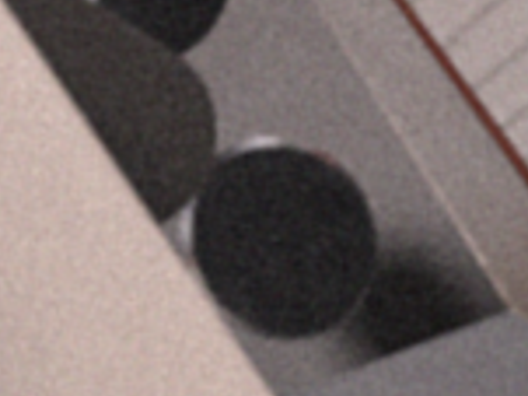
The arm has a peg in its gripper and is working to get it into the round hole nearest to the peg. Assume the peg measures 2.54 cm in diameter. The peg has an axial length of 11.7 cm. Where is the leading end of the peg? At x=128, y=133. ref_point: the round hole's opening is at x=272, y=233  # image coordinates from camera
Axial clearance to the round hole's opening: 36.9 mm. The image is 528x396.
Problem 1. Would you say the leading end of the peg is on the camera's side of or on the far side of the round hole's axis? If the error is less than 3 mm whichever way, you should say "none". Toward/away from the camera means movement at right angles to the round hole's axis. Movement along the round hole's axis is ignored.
none
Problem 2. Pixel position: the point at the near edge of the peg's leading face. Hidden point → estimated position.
x=204, y=182
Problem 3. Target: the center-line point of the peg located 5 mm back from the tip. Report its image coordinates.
x=105, y=120
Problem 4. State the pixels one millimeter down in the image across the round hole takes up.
6.7
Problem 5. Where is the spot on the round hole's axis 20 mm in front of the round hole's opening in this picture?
x=194, y=183
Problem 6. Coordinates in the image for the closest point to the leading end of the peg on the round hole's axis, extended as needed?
x=122, y=137
